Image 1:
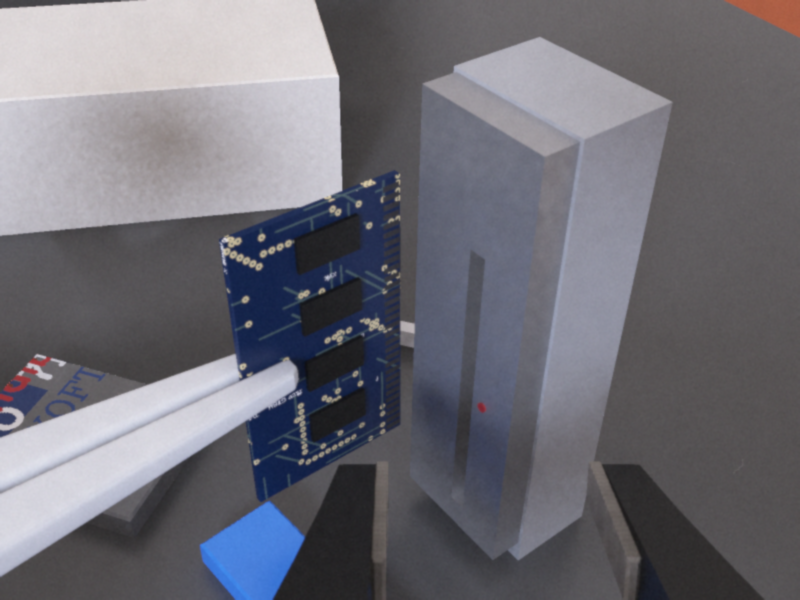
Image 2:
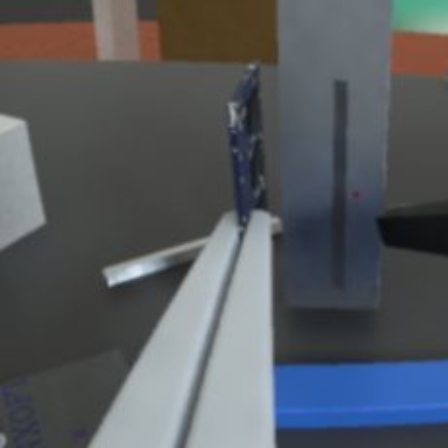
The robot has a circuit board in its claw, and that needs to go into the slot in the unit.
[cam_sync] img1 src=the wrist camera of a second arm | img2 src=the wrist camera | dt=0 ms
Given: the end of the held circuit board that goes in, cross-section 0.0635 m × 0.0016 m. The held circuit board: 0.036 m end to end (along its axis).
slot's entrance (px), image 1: [466, 392]
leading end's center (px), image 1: [398, 310]
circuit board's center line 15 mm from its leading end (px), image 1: [336, 340]
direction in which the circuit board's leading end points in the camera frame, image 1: [0.79, -0.38, 0.48]
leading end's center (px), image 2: [262, 171]
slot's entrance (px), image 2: [339, 193]
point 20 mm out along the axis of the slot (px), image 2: [337, 230]
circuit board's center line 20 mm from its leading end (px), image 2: [252, 205]
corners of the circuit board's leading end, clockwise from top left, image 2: [252, 63], [258, 63], [272, 265], [267, 265]
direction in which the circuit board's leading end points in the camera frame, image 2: [0.00, -0.48, 0.88]
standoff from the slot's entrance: 0 mm
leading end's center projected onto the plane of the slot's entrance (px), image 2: [262, 171]
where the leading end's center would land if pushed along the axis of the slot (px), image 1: [399, 309]
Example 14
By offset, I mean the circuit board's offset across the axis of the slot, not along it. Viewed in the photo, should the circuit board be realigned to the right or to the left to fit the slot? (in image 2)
Right
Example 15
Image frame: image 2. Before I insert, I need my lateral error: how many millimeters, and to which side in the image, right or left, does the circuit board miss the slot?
22 mm, left
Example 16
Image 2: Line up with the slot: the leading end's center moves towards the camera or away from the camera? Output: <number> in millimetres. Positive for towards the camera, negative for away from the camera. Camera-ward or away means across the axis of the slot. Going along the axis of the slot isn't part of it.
-3
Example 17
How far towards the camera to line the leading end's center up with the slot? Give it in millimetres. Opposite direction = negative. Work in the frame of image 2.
-3
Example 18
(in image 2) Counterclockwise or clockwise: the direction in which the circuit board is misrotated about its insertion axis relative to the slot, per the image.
counterclockwise
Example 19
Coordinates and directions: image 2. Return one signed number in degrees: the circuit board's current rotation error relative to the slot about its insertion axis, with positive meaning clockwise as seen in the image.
-2
